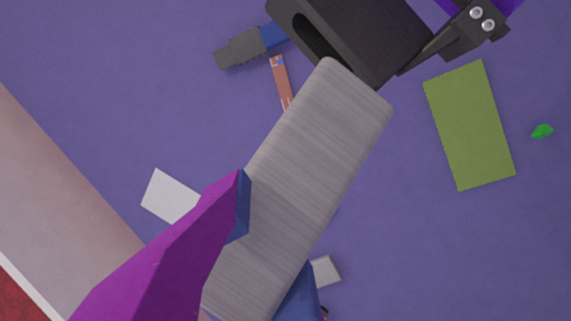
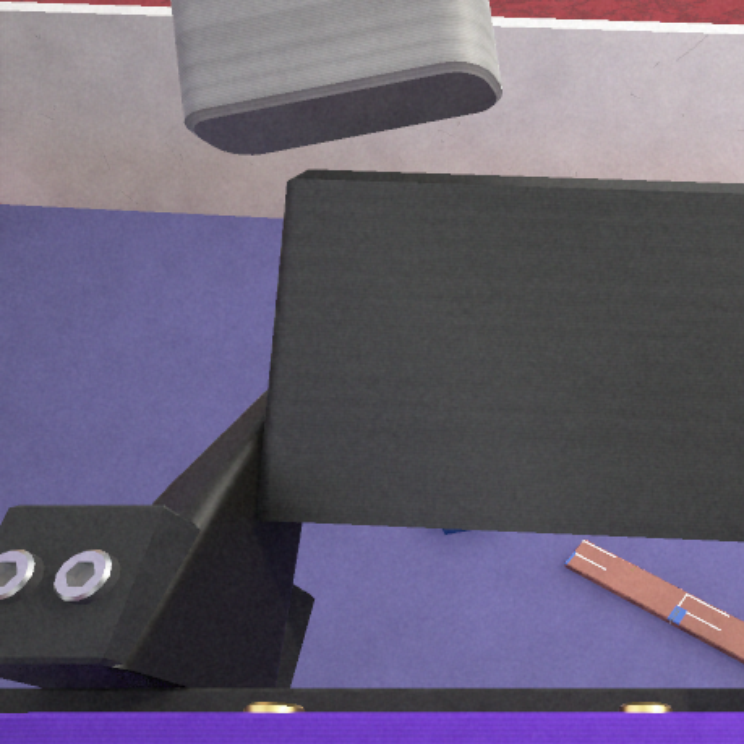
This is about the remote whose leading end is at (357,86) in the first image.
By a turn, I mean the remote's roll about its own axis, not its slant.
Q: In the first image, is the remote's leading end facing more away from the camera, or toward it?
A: Away
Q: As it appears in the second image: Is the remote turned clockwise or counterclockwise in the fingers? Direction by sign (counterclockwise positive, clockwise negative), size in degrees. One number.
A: -22
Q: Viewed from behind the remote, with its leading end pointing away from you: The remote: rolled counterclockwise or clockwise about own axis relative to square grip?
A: Counterclockwise
